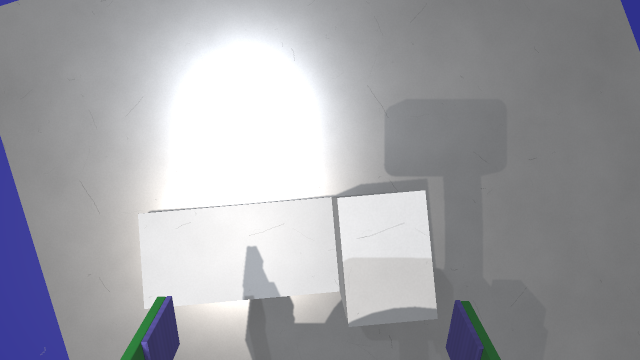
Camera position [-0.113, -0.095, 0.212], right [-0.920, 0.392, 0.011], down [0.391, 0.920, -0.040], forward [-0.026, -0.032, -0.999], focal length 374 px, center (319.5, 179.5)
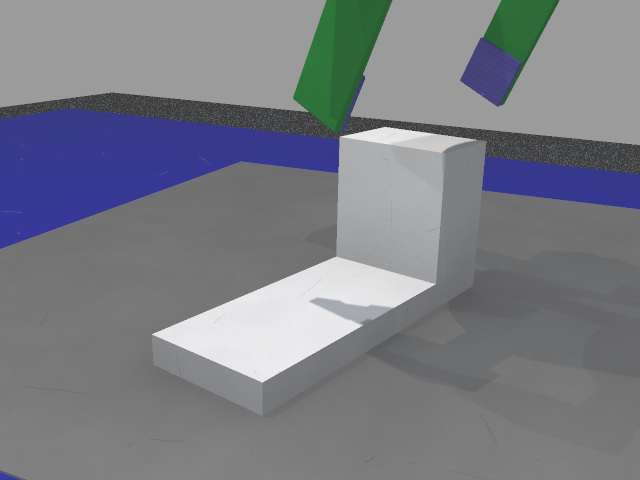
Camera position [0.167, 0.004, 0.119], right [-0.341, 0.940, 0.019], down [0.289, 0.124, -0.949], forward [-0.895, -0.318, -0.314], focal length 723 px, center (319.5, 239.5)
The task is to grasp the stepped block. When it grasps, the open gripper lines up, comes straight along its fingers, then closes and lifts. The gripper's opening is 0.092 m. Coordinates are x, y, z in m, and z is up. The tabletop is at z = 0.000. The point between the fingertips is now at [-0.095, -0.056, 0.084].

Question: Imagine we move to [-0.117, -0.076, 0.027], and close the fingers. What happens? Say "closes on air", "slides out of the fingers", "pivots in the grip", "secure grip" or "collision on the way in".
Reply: secure grip

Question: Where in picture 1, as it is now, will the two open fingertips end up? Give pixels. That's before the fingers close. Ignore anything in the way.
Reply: [244, 224] and [431, 227]

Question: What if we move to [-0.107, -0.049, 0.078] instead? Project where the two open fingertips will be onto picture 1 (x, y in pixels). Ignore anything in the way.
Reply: [220, 319] and [480, 322]
